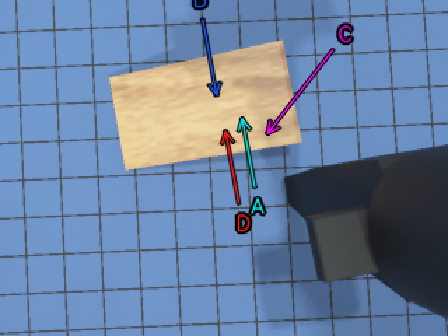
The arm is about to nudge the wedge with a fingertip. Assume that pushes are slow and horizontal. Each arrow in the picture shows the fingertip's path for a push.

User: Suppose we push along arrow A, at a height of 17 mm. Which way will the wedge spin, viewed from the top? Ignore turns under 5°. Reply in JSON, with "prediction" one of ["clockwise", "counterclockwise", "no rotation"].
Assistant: {"prediction": "counterclockwise"}
